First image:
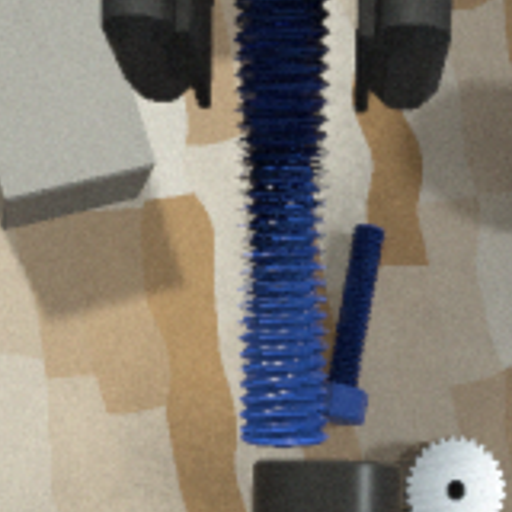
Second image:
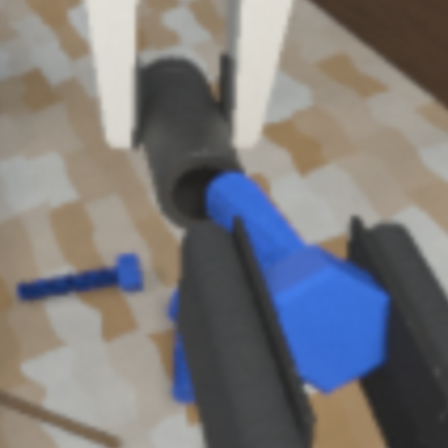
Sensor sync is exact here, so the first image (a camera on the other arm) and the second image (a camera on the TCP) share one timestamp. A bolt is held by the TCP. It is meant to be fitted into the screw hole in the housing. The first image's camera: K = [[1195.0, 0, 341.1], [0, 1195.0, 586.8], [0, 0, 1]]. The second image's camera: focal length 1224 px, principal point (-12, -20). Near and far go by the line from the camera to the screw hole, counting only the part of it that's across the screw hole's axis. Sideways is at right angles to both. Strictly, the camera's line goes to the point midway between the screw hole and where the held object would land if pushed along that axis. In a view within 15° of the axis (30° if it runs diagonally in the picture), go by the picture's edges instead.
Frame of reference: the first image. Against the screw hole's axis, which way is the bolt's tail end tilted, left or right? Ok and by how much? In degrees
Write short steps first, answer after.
Tip at (283, 440)
30 mm back along its center line: (282, 73)
If it were straight, that would be at (292, 93)
The difference has a component of 8.8 px left
At about 11.9 px/mm, that's 8.8 / 11.9 = 0.7 mm
Its tail end leans asin(0.7 / 30) = 1° that way, so its tip points right
Answer: left, 1 degree
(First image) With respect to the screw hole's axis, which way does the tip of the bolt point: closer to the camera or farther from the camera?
farther
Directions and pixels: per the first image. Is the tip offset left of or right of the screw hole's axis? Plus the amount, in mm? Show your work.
Tip at (283, 440), screw hole at (328, 462)
Gap along the axis ≈ 1.8 mm
Pushed straight in, it lands at (283, 461)
Its miss has a component of 44.9 px left
Scale that way ≈ 11.29 px/mm
Offset = 44.9 / 11.29 = 4.0 mm
Answer: left, 4.0 mm
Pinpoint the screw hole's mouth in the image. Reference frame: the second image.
(203, 193)
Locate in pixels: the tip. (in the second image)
(233, 198)
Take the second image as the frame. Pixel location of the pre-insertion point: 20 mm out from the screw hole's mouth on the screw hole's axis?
(228, 272)
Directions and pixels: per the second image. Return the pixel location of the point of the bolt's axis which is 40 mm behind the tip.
(312, 307)
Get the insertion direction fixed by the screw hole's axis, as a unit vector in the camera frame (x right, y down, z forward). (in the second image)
[0.00, -0.34, 0.94]
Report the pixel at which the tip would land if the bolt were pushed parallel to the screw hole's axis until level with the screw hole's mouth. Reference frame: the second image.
(230, 192)
